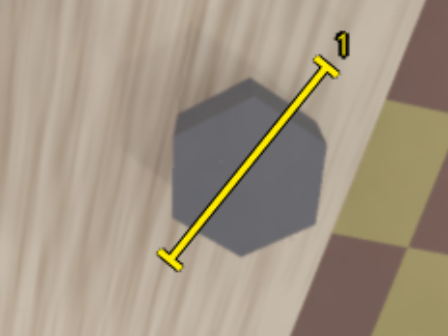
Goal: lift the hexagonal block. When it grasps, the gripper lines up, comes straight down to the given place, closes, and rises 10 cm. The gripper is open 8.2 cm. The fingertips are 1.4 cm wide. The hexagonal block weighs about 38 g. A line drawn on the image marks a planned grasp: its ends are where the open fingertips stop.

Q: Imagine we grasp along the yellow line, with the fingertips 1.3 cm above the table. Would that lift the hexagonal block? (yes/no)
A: yes
